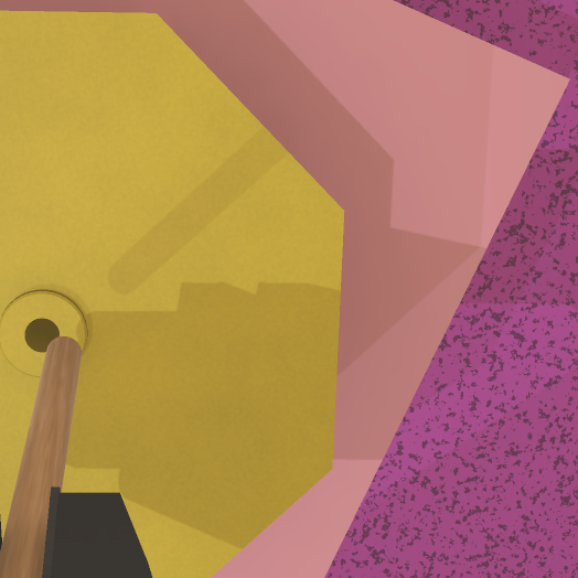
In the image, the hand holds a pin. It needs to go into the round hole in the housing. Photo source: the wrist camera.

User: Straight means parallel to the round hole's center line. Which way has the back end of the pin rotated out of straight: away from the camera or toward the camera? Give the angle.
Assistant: Away from the camera, 6°

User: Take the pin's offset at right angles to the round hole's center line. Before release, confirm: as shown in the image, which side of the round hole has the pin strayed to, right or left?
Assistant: Right

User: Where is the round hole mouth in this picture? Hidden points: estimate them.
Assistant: (42, 335)

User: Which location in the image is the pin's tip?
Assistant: (64, 352)

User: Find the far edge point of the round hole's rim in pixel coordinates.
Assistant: (37, 351)

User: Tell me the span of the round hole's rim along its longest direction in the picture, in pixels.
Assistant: 35

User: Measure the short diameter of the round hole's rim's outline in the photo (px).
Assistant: 34

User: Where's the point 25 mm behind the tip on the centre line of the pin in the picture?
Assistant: (51, 422)

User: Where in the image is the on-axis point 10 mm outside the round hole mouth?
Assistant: (36, 352)

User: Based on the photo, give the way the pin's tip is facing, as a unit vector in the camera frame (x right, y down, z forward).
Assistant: [0.02, -0.24, 0.97]

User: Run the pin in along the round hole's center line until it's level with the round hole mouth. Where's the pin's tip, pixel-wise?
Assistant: (67, 335)
